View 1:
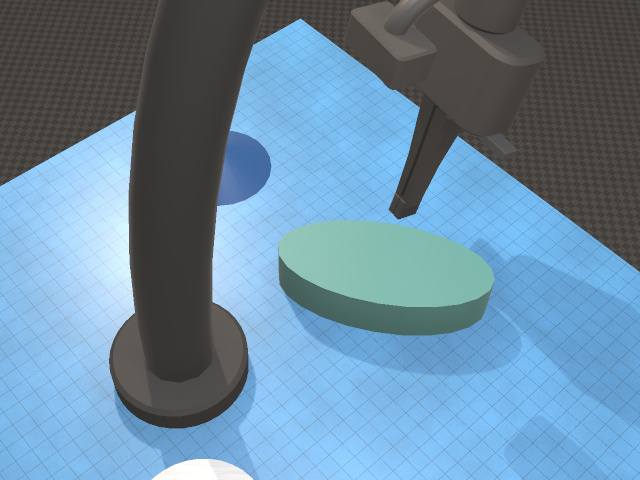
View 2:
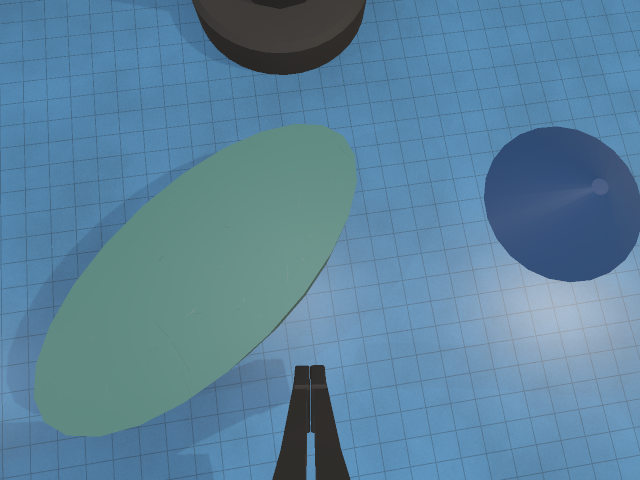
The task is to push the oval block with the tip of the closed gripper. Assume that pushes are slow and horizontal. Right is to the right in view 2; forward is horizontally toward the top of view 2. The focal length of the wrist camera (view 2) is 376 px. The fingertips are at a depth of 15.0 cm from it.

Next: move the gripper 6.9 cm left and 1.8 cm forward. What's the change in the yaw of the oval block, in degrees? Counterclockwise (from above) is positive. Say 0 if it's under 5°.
-31

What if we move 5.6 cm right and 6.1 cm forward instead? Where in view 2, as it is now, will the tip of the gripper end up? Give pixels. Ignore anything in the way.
(440, 238)
